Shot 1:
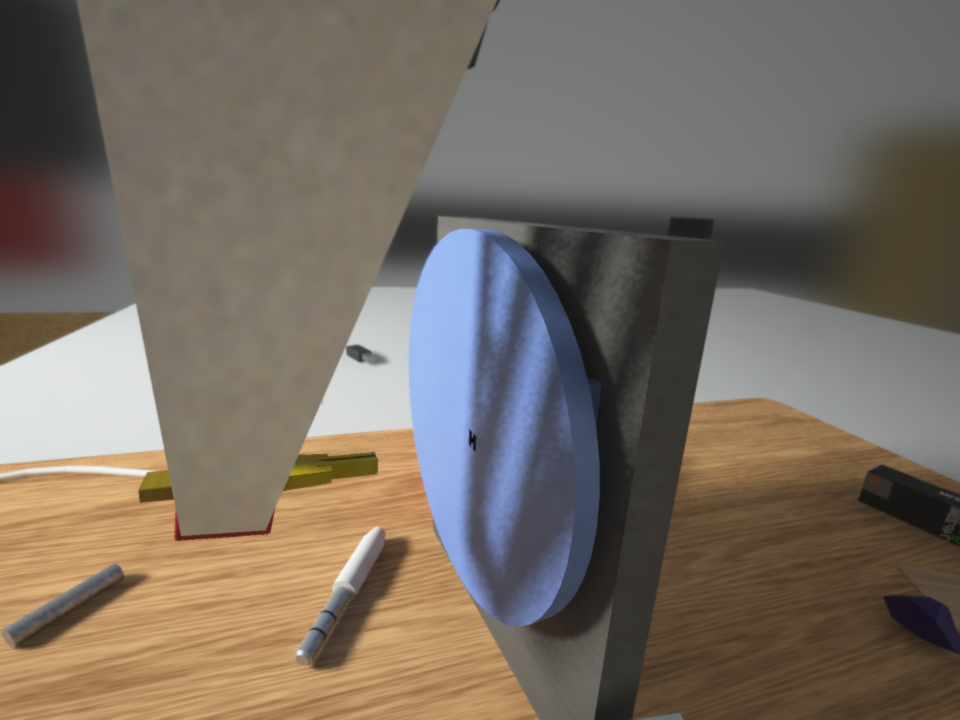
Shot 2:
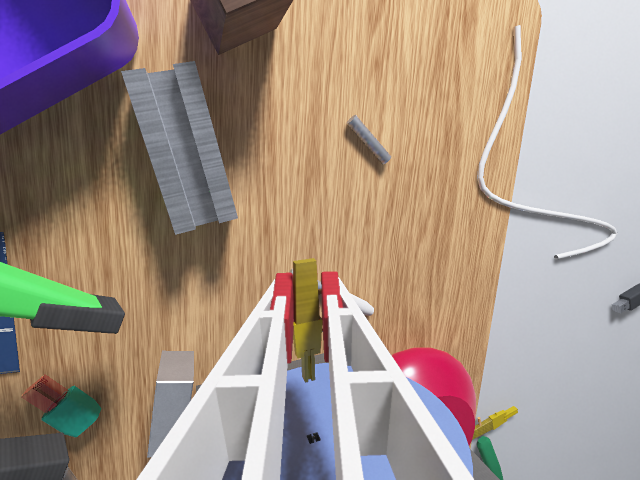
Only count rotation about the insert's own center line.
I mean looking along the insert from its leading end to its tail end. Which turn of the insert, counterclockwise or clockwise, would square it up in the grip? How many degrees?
Counterclockwise, 19°
